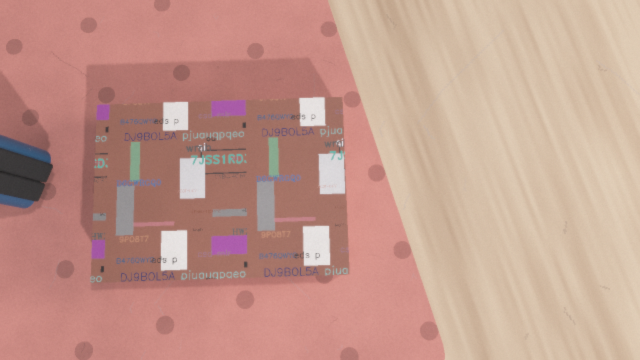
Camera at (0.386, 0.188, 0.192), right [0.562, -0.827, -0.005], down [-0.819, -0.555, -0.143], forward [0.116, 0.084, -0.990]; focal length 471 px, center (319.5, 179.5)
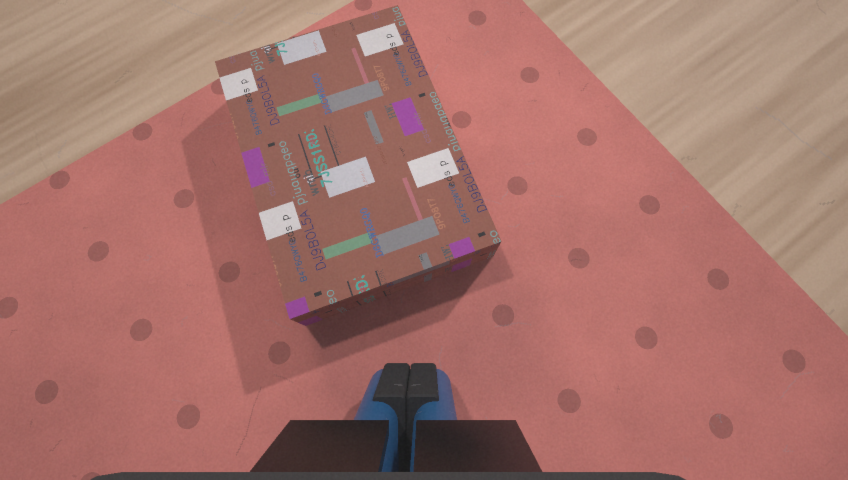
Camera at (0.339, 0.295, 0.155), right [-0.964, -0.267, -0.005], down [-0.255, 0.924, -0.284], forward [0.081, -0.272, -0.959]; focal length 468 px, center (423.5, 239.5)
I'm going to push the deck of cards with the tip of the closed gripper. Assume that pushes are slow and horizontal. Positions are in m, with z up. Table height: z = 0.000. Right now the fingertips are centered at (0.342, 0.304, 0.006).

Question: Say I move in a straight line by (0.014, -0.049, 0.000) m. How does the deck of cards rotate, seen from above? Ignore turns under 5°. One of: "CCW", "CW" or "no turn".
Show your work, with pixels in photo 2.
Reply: The push goes from (410, 403) to (409, 241).
In photo 2, it goes mostly up.
The center of mass is at (353, 158). Projected to the push's height, it's at (355, 163).
The push's line passes right of the center of mass.
Pushing up, right of the center of mass, turns it counterclockwise.
Answer: CCW

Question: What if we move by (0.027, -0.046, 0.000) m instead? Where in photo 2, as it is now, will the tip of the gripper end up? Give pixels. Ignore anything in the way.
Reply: (370, 241)

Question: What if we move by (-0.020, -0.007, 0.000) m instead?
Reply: (479, 397)

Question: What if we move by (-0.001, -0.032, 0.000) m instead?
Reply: (441, 304)
